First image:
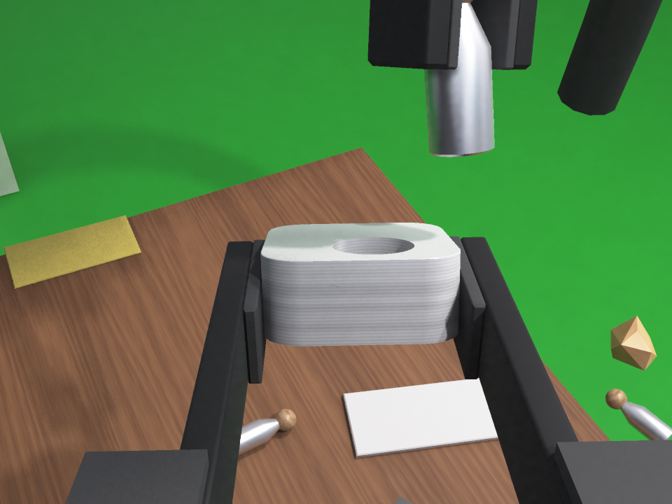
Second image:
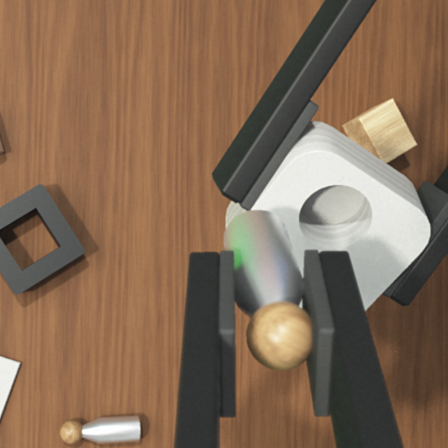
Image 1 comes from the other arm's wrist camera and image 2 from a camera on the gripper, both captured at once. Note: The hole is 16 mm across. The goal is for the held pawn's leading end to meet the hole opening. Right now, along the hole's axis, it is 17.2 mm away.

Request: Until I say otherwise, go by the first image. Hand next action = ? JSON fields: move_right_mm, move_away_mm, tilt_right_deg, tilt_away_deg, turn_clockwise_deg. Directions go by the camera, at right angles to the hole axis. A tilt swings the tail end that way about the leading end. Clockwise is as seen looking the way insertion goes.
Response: {"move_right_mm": -17.0, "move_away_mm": -8.3, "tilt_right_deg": 4, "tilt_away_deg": 4, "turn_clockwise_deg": 0}
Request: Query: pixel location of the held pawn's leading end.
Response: (461, 151)
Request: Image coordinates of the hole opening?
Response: (372, 245)
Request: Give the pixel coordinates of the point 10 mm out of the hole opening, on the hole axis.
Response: (372, 194)
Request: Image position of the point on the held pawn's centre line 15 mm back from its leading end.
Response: (457, 73)
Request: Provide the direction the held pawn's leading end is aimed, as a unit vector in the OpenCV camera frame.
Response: [0.10, 0.96, 0.27]
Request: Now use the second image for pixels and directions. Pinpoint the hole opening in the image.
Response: (335, 217)
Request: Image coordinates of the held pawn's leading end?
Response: (255, 236)
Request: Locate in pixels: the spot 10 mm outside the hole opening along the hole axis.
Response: (340, 241)
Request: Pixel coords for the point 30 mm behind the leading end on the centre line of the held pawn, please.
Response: (278, 326)
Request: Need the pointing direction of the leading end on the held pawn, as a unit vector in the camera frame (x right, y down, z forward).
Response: [-0.10, -0.53, 0.84]
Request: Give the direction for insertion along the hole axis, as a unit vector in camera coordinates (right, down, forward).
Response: [0.00, -0.54, 0.84]
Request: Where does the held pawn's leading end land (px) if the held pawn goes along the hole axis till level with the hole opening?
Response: (252, 196)
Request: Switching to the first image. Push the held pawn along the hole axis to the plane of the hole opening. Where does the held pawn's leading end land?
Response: (459, 237)
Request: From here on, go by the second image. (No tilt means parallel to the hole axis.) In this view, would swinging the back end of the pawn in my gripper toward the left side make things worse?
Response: No
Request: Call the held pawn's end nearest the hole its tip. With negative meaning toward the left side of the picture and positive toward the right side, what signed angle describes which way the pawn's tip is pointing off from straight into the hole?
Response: -5.7°
